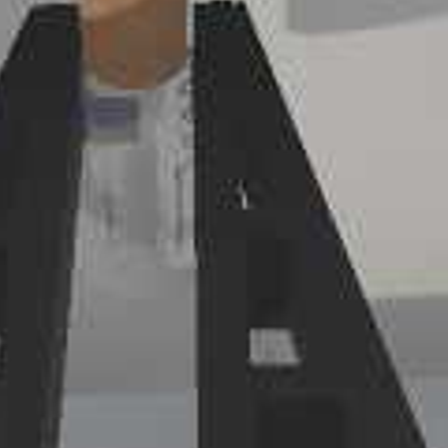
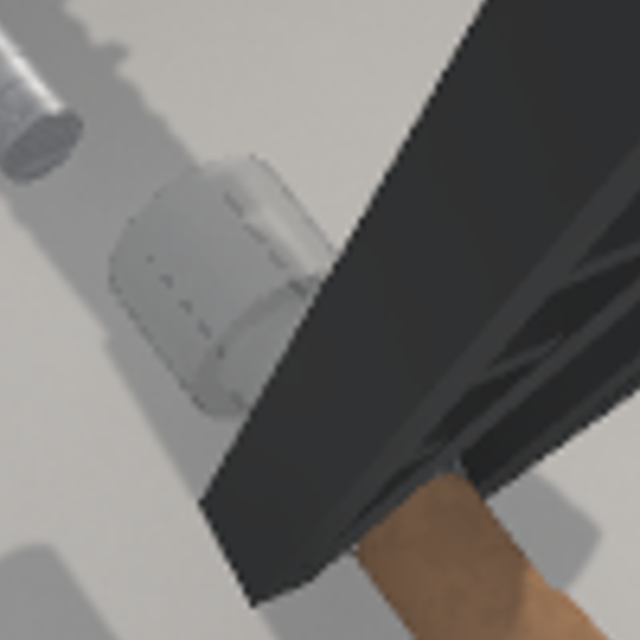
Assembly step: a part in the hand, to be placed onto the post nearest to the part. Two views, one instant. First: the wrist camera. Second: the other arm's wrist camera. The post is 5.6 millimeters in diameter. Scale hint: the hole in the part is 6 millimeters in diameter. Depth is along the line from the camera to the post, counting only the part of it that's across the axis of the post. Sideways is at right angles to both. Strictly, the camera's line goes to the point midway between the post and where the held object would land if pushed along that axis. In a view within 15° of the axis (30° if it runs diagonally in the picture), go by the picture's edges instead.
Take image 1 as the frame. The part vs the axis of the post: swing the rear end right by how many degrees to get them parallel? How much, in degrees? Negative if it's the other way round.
-3
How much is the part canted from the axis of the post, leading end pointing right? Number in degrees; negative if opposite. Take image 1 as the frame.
-3
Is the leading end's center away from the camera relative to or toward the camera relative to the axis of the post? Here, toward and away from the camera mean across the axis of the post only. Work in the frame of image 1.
Away
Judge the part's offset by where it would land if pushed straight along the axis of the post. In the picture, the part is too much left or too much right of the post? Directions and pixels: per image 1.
Too much left
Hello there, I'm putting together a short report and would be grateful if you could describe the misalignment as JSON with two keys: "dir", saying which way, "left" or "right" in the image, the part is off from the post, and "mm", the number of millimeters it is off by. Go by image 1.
{"dir": "left", "mm": 7}
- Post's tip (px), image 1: (239, 333)
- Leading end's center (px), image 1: (146, 239)
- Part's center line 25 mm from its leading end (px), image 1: (135, 44)
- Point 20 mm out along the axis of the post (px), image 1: (228, 191)
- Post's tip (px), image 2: (42, 146)
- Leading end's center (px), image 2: (191, 229)
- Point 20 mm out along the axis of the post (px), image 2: (232, 378)
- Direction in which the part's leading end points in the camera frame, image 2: [-0.49, -0.76, 0.43]
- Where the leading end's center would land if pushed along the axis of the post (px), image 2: (135, 162)
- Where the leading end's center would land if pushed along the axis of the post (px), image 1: (151, 280)
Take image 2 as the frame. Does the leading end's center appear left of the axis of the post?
No
